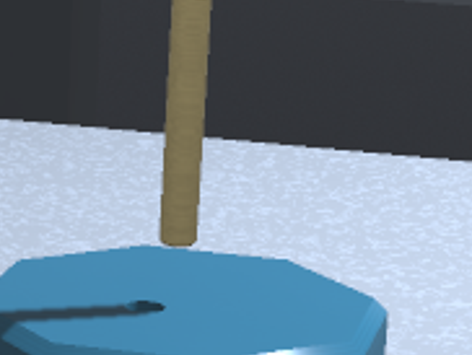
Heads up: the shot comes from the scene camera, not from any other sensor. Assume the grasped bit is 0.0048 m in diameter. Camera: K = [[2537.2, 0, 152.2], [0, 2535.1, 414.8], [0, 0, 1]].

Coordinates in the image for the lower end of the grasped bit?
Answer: [177, 243]
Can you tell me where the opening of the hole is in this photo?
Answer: [145, 306]
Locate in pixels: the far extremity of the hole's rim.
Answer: [145, 301]
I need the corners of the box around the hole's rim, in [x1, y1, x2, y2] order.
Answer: [125, 300, 165, 312]
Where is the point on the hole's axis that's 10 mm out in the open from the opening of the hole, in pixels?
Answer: [148, 231]
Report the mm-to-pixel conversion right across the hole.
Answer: 7.8
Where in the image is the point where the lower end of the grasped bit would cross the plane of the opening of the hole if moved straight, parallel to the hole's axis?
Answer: [174, 307]
